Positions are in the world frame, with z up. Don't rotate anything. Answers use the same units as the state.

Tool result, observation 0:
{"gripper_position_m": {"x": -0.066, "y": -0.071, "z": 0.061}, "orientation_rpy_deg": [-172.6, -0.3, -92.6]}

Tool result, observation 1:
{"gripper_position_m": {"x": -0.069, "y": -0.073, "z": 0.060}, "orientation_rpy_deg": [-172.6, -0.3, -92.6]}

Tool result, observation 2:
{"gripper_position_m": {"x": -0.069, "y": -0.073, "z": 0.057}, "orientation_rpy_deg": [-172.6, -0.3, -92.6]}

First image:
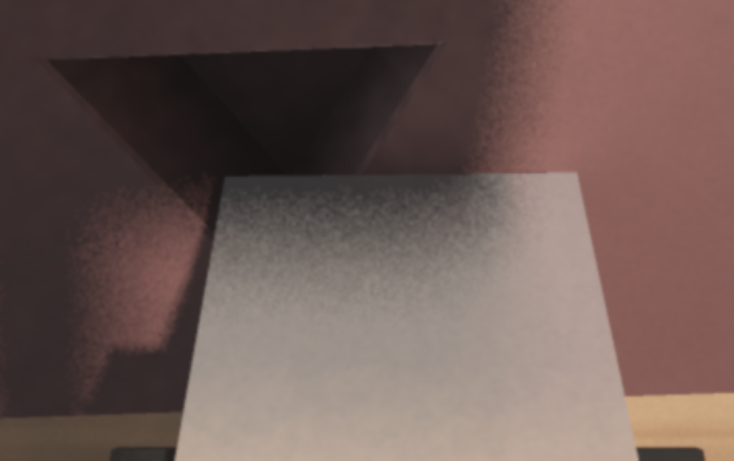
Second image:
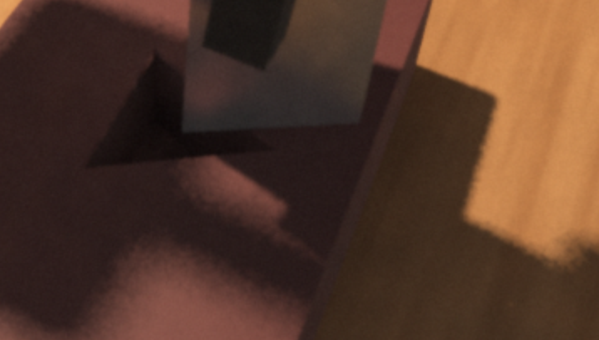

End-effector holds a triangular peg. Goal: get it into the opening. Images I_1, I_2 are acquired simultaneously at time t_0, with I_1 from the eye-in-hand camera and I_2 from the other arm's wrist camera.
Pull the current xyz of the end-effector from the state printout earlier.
{"x": -0.069, "y": -0.073, "z": 0.057}
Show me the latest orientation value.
[-172.6, -0.3, -92.6]
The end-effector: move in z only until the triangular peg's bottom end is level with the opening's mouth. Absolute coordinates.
{"x": -0.069, "y": -0.073, "z": 0.057}
